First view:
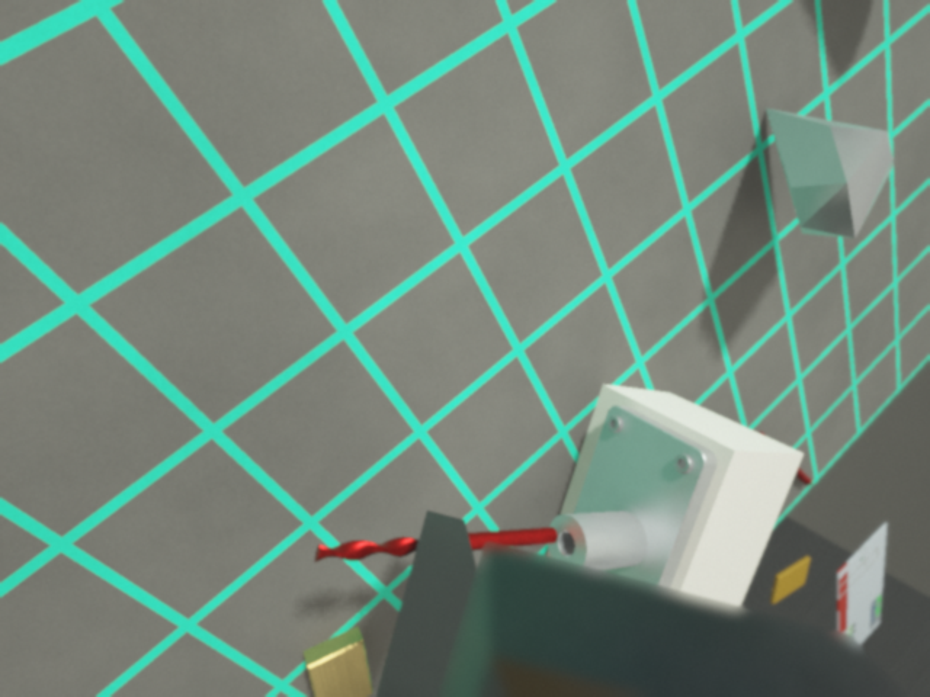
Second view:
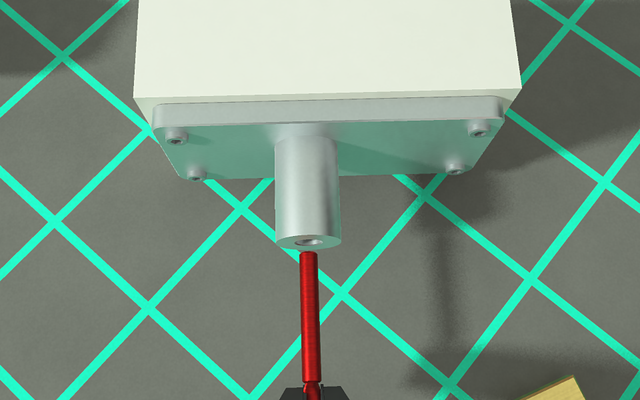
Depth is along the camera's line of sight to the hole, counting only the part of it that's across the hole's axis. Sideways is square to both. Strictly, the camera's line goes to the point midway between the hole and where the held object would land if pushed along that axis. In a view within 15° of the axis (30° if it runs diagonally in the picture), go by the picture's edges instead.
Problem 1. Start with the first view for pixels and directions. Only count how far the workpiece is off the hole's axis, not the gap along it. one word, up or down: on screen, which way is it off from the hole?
up

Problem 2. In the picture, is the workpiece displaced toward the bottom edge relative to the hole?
No

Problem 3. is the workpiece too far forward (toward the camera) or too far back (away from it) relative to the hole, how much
too far back, 3.2 mm

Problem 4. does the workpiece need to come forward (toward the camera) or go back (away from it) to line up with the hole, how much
forward, 3.2 mm

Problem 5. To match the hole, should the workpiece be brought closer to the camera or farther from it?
Closer
